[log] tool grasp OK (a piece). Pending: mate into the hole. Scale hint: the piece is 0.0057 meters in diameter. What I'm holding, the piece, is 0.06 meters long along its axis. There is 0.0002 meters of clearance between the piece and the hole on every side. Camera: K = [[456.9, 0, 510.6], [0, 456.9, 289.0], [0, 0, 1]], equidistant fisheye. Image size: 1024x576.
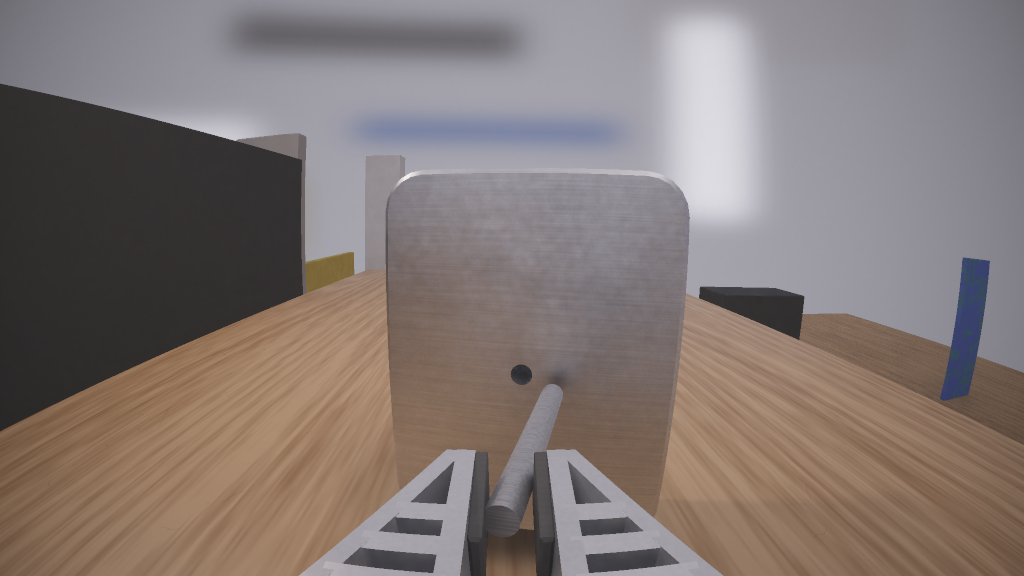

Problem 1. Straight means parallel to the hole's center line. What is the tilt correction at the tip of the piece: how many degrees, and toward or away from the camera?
2° toward the camera

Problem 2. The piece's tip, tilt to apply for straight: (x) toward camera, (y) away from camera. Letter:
x

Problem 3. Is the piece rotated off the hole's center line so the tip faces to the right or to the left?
right

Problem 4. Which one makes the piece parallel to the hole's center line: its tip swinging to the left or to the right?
left

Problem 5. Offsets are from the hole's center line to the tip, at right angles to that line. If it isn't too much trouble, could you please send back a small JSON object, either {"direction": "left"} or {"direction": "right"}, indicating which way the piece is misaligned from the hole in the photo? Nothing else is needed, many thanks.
{"direction": "right"}

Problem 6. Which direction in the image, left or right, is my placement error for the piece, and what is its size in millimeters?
Right, 9.7 mm
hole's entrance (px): (521, 374)
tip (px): (552, 394)
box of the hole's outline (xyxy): [510, 364, 532, 385]
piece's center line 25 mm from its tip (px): (537, 430)
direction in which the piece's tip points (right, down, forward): [0.21, -0.09, 0.97]
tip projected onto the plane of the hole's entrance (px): (554, 387)
